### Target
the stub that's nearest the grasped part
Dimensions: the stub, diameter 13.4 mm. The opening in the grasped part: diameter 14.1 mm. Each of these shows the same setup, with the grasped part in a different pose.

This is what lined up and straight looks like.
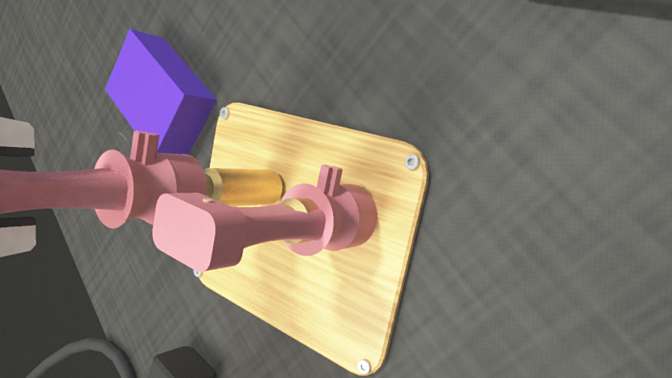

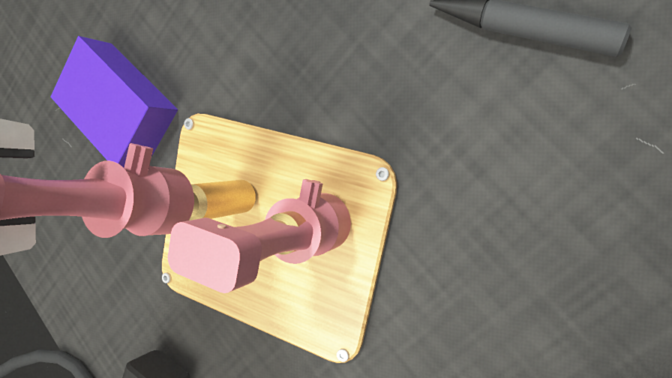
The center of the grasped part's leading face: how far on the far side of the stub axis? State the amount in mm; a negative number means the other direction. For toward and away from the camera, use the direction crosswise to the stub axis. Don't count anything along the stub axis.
-1.0
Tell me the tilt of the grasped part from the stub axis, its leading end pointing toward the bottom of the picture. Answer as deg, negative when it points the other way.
7
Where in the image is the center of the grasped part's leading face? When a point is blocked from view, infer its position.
(169, 201)

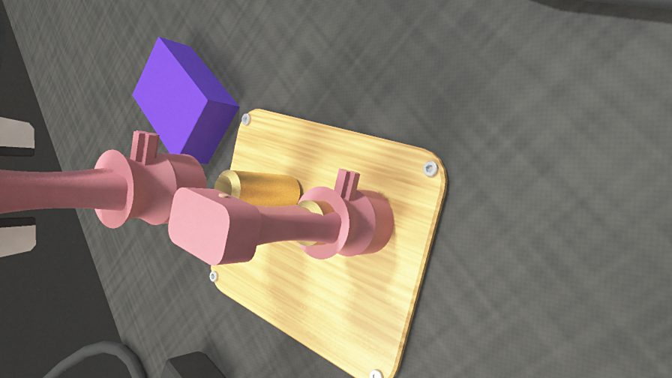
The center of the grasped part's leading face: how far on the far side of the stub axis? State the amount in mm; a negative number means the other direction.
3.4
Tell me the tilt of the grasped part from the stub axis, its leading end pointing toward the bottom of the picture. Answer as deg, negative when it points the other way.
-3
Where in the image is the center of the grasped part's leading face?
(185, 188)

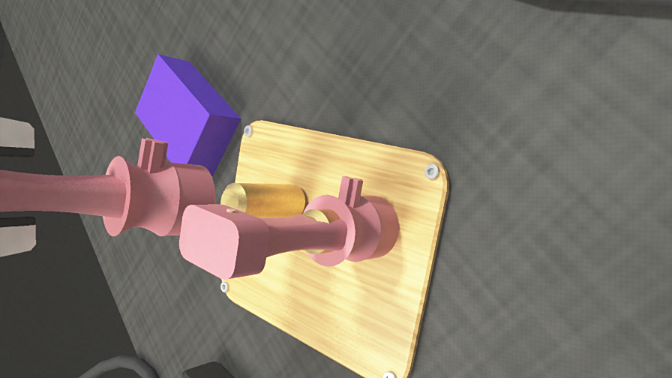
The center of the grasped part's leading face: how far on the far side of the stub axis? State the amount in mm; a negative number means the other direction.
-5.9
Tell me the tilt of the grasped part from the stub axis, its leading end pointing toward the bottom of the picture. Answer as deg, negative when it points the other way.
3
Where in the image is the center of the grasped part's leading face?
(198, 200)

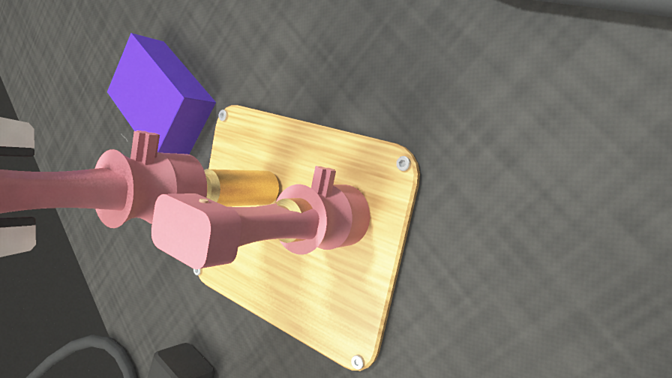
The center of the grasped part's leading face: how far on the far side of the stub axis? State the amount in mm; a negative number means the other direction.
-5.1
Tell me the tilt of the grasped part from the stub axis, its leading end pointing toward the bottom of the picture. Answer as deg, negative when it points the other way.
0
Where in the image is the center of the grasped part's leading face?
(186, 187)

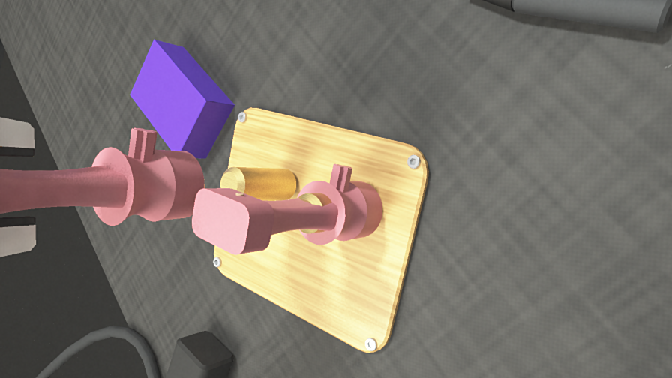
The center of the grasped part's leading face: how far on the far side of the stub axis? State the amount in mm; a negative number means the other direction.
-7.2
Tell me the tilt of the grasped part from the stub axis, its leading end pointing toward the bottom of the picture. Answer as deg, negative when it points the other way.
-1
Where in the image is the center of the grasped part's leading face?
(182, 184)

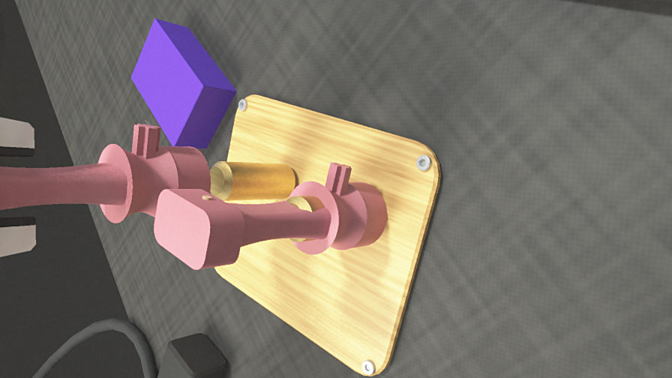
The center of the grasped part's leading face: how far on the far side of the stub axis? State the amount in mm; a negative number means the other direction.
-1.9
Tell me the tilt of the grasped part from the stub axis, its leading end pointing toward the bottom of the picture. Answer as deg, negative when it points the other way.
-2
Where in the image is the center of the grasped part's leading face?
(191, 181)

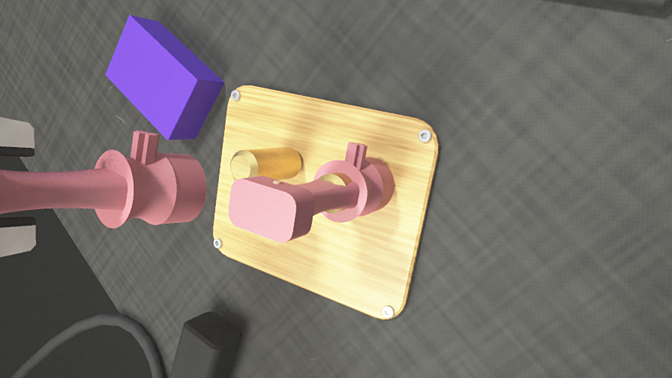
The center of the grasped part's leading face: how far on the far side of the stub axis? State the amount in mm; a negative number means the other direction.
-0.1
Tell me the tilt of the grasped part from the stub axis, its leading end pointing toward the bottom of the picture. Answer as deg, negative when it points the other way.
6
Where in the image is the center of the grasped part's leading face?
(185, 188)
